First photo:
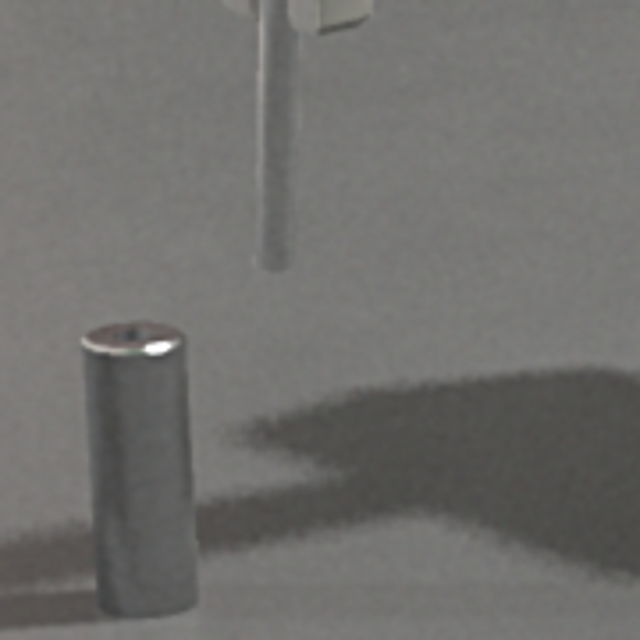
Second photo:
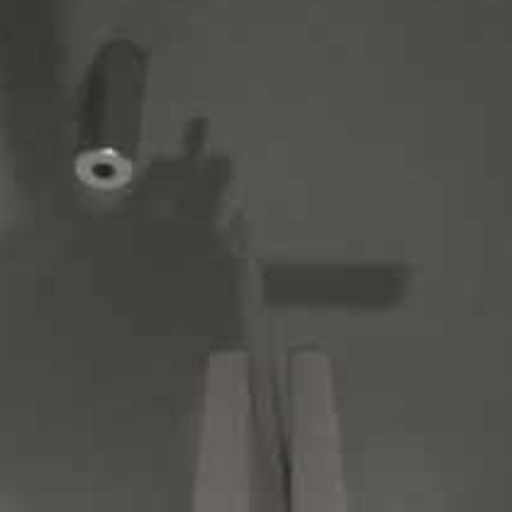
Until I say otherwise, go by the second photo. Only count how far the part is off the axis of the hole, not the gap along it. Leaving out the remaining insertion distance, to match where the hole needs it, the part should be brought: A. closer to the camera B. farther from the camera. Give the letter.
B
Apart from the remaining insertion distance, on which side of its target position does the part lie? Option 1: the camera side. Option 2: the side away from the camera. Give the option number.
1
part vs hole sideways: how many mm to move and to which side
23.3 mm, left
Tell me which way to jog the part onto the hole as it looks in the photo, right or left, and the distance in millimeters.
Left, 23.3 millimeters
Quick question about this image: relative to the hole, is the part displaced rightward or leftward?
It's displaced rightward.
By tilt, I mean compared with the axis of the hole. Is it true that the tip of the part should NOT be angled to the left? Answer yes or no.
yes
